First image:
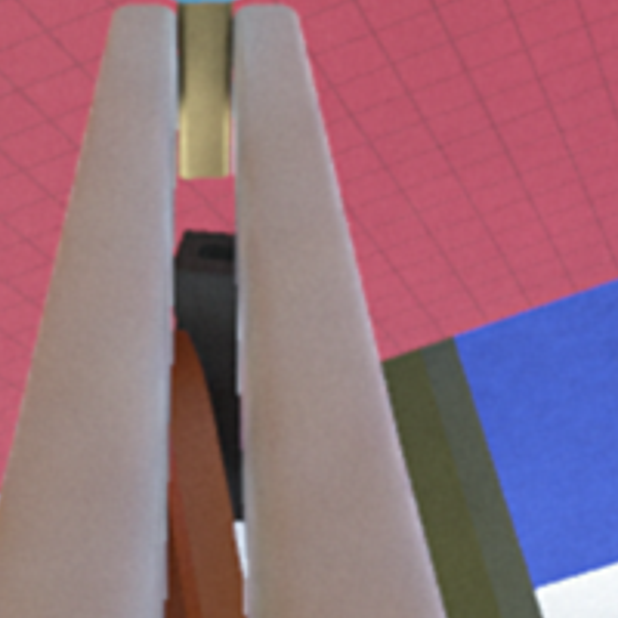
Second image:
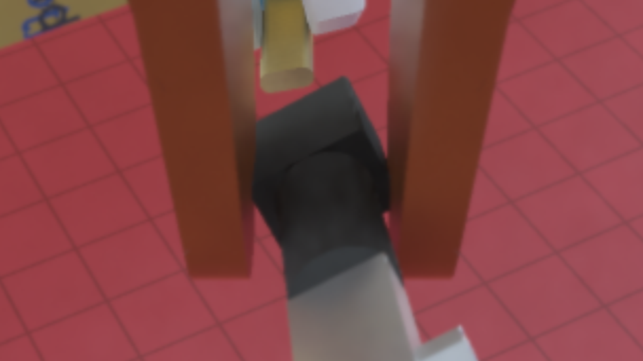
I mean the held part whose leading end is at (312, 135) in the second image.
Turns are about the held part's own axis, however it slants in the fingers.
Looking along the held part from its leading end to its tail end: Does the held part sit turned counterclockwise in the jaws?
no
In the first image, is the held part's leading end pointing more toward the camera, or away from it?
toward
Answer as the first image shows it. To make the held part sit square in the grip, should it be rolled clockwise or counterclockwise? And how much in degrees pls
27° counterclockwise
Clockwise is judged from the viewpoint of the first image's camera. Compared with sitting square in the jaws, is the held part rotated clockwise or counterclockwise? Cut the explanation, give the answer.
clockwise
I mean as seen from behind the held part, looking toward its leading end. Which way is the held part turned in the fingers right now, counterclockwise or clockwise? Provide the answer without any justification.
counterclockwise
